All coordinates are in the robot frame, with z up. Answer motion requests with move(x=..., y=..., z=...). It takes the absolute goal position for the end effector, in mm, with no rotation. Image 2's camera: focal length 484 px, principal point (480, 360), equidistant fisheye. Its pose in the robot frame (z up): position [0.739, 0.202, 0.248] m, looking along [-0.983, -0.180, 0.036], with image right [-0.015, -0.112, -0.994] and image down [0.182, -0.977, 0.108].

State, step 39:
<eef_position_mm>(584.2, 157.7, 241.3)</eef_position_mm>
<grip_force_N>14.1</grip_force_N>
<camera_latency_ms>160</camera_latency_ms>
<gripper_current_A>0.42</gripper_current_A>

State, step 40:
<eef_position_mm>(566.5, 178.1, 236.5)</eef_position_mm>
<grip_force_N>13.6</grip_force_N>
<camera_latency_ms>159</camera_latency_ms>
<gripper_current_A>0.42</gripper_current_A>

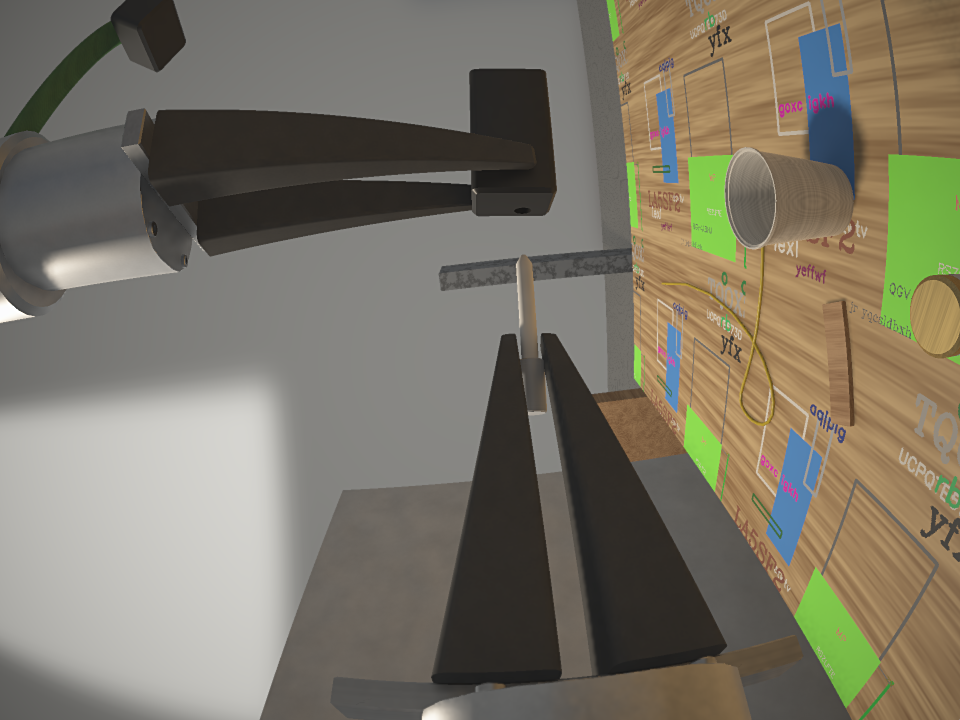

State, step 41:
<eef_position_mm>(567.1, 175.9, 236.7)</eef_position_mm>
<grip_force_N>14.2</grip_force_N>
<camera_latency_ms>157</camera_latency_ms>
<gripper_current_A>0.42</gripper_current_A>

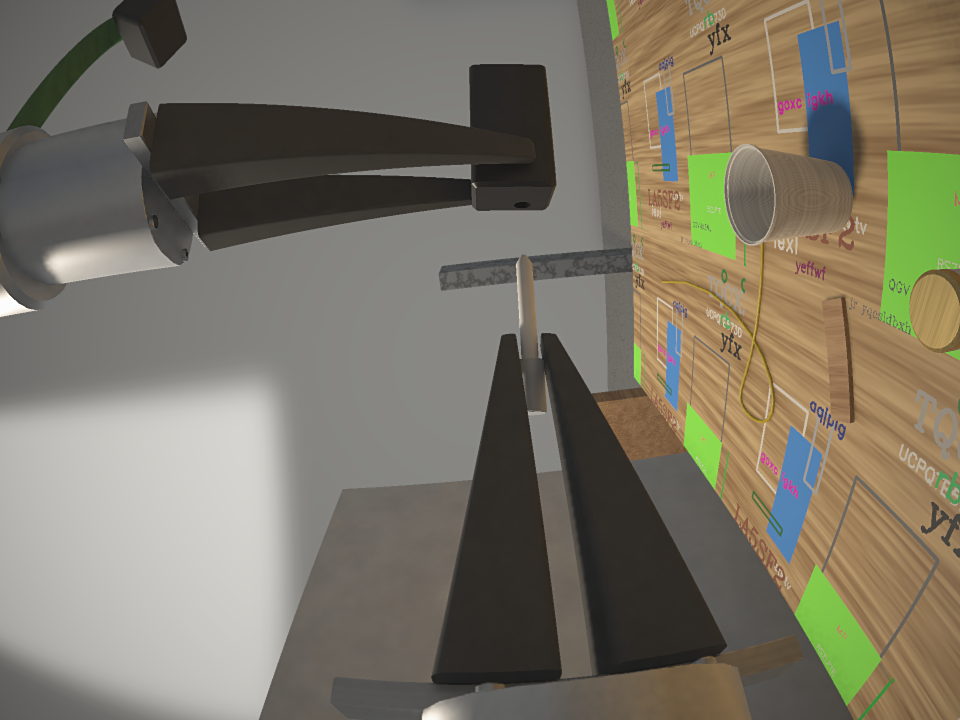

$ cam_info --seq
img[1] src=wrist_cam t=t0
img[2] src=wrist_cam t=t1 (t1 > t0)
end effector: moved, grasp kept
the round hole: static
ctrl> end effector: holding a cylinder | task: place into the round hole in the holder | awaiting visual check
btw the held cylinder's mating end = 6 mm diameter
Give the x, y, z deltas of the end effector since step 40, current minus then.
(0.6, -2.2, 0.2)
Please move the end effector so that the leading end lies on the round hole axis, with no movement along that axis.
move(x=571.3, y=177.0, z=236.4)
